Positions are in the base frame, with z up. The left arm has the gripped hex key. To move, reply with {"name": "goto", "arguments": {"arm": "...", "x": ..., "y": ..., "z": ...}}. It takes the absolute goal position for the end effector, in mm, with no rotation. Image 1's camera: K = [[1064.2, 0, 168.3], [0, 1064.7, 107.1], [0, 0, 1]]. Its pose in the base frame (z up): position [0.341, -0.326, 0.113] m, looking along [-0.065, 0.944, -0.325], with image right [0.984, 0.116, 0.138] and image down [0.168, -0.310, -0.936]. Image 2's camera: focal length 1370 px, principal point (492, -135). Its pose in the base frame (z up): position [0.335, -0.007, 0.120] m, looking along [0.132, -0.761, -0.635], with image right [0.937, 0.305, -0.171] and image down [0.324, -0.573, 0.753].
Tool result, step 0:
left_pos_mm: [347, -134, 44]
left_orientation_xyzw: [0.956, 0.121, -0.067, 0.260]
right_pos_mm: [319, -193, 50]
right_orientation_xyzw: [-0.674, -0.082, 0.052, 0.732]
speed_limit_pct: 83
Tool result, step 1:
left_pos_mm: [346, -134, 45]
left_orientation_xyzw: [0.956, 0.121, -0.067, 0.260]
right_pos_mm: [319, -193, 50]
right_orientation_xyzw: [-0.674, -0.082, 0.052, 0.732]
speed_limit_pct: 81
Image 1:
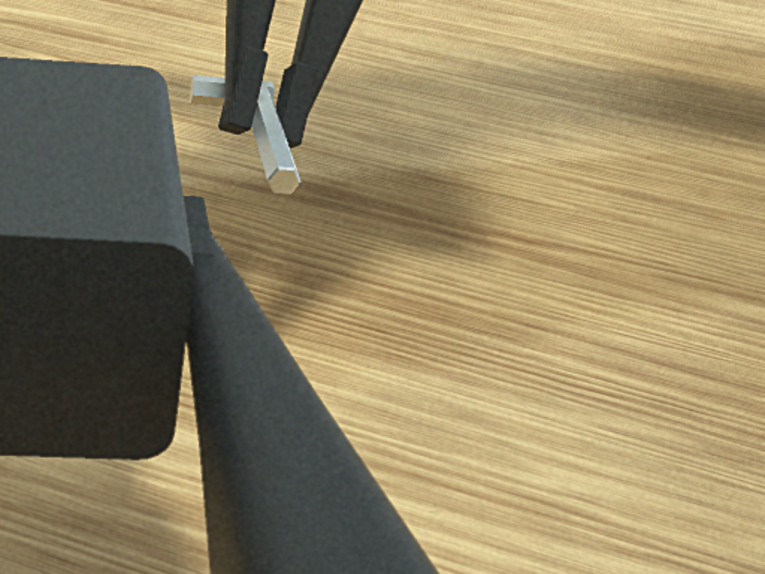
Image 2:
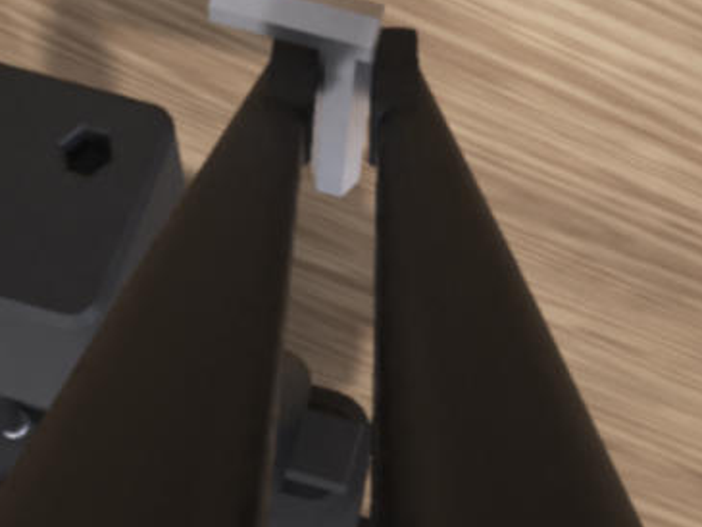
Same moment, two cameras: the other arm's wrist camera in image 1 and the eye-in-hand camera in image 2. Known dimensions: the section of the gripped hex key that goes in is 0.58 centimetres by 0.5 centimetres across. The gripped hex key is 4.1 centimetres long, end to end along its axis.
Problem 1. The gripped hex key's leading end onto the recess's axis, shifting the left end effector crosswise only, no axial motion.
{"name": "goto", "arguments": {"arm": "left", "x": 315, "y": -140, "z": 46}}
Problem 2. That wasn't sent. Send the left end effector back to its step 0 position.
{"name": "goto", "arguments": {"arm": "left", "x": 347, "y": -134, "z": 44}}
